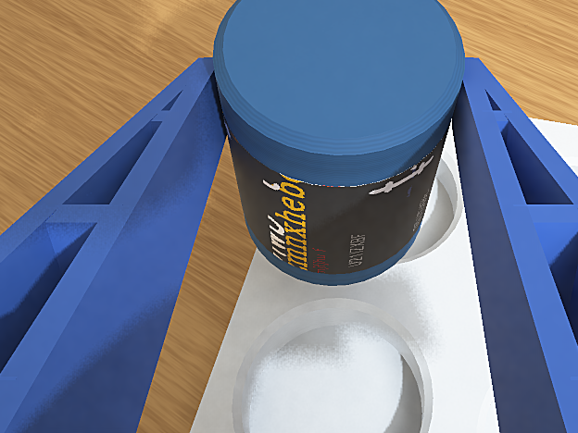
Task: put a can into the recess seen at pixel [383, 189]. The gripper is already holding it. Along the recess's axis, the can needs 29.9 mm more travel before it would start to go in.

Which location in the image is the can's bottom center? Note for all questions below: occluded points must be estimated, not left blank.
(334, 202)

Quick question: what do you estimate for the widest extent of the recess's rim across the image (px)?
150

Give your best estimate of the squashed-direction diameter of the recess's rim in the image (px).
128

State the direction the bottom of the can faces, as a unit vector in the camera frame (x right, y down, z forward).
[-0.07, 0.58, 0.81]

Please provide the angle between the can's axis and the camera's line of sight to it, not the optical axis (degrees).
27

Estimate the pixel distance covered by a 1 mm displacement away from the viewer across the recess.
2.7

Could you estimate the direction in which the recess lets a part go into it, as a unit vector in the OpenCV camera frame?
[0.00, 0.63, 0.77]

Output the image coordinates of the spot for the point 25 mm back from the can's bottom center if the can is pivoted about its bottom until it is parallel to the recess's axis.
(329, 145)

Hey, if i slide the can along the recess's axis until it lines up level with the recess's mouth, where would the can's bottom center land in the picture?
(339, 255)

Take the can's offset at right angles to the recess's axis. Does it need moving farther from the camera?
Yes.

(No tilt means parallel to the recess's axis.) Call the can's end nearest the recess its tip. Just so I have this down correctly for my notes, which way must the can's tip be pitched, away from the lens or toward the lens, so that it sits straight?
Toward

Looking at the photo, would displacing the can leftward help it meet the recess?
No

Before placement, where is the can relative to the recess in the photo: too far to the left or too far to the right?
It's too far to the left.

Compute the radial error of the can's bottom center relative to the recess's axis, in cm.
2.57

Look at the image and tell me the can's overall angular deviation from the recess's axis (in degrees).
5
